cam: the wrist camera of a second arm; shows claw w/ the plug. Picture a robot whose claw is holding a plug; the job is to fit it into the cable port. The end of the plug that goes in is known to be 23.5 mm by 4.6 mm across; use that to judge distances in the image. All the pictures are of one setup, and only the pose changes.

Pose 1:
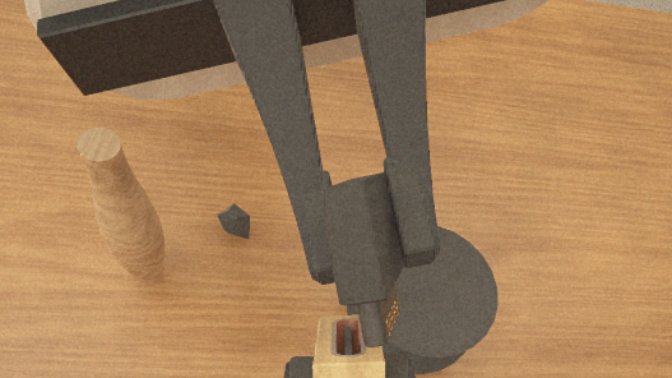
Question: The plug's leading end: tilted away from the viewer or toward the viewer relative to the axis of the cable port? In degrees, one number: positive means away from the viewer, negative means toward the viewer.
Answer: -0.5

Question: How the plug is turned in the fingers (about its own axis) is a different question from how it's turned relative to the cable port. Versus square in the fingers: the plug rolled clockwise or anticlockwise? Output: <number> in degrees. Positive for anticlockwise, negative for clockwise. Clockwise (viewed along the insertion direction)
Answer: -12.8

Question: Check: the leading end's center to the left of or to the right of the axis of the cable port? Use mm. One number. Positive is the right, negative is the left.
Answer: 8
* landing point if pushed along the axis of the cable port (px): (383, 335)

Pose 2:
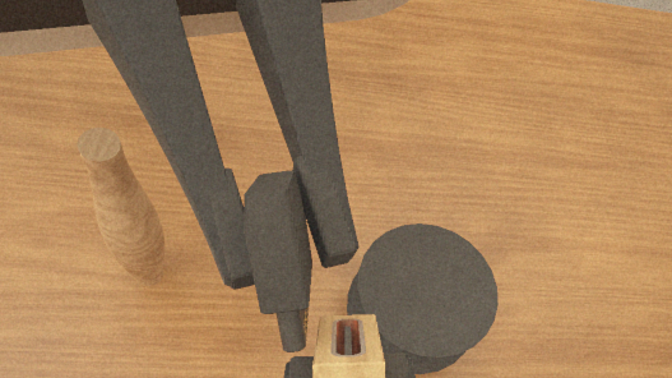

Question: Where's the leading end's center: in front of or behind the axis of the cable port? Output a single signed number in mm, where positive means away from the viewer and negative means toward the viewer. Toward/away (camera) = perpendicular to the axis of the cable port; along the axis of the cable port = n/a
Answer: 1

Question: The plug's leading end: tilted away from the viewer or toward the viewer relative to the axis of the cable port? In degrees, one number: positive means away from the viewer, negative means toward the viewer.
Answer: 6.3

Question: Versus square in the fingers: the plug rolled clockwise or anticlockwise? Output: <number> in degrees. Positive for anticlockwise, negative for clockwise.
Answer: -19.4

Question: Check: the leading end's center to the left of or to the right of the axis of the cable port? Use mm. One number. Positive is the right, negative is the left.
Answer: -11
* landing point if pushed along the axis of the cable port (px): (297, 336)

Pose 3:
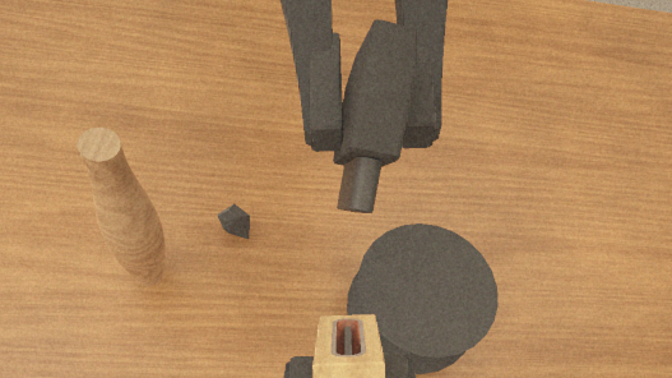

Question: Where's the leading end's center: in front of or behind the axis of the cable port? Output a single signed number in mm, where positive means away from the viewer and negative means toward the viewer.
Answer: 1

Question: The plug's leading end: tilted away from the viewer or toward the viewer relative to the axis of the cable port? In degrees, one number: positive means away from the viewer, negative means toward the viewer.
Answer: -6.4

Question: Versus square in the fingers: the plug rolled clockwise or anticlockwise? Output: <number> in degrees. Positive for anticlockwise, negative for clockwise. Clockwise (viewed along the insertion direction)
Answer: 6.6

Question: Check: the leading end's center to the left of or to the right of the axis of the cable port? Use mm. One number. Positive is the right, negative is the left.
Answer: 2
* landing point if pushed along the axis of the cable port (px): (356, 334)

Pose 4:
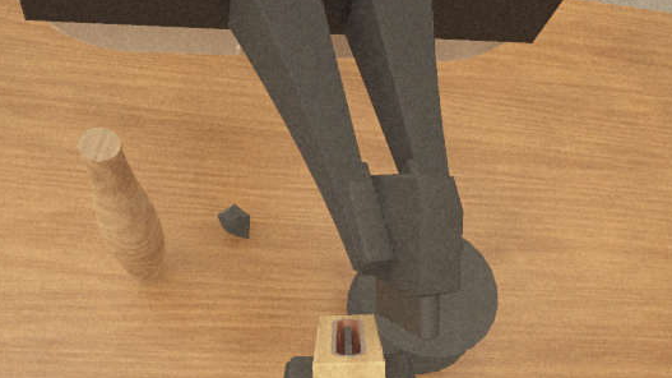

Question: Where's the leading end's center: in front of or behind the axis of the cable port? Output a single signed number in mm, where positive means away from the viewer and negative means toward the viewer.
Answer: 3

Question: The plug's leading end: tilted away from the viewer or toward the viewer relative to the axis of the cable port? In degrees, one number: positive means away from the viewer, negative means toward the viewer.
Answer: 0.0

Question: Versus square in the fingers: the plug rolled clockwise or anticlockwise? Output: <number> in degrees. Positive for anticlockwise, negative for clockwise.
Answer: 0.0

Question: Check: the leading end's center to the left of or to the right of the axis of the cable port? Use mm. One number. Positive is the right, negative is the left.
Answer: 12
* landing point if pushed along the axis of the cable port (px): (405, 330)

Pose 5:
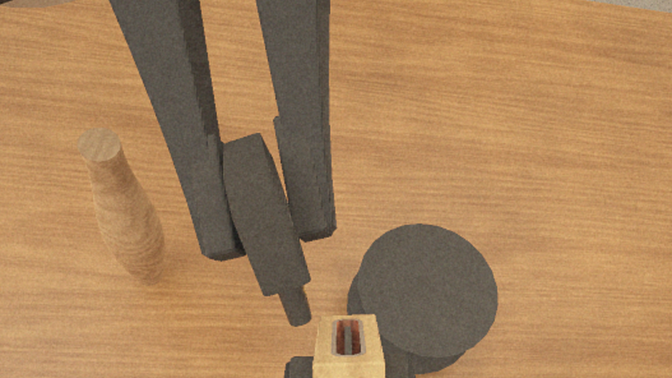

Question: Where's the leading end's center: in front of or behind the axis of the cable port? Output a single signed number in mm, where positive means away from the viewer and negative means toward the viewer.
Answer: 1

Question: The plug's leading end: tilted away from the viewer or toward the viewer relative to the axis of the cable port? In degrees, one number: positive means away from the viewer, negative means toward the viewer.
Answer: 16.5

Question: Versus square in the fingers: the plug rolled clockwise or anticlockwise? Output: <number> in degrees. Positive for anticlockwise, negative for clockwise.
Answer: 12.6

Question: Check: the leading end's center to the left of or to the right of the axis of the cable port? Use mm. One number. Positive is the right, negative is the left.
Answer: -11
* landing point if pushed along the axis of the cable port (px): (298, 336)
